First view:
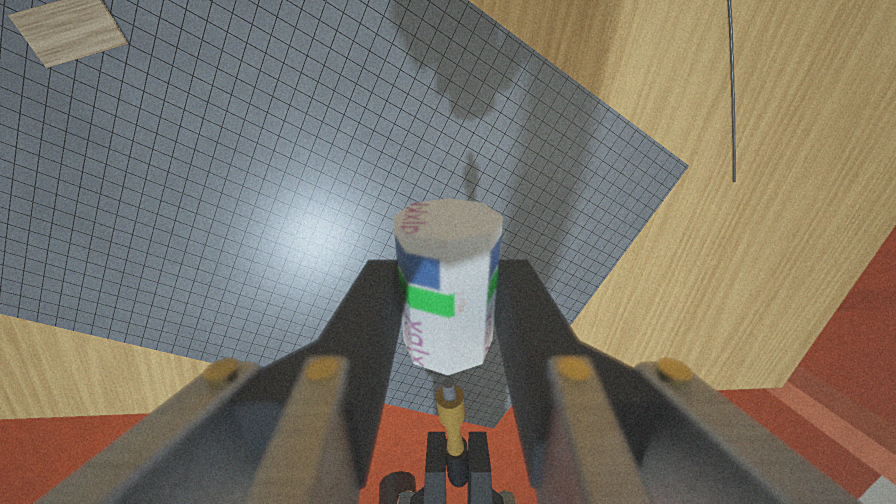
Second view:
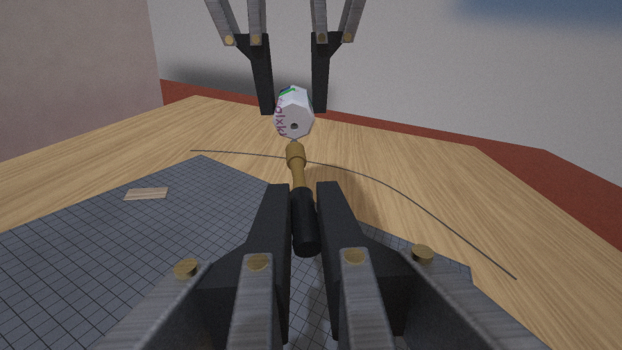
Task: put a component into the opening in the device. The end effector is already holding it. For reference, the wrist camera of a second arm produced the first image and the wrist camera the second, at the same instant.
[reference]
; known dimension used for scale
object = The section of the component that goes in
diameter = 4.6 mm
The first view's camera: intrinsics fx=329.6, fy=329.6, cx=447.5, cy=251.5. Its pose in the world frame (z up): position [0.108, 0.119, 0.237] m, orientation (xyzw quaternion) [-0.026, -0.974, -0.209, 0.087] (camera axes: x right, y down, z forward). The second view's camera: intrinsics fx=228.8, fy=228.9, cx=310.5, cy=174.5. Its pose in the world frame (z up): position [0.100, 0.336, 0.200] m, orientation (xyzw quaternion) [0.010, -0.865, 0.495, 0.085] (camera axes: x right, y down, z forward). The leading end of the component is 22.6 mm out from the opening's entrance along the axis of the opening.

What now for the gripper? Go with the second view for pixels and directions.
Swing the component's back end 4° left and 4° to the near side, pivoting on its tip. Then push it straight in.
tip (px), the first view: (448, 383)
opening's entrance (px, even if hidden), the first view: (448, 336)
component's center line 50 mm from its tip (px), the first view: (456, 453)
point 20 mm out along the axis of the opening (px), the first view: (448, 378)
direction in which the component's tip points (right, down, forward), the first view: [-0.07, -0.84, -0.54]
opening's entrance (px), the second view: (294, 126)
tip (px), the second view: (293, 142)
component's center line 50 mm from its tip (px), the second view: (302, 205)
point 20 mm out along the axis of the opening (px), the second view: (294, 140)
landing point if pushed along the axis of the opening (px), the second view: (294, 126)
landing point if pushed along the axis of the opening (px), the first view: (448, 335)
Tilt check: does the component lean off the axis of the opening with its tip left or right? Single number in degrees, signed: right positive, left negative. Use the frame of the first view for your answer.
-4
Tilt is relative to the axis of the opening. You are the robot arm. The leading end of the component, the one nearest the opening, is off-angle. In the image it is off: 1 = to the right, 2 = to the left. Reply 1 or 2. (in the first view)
2
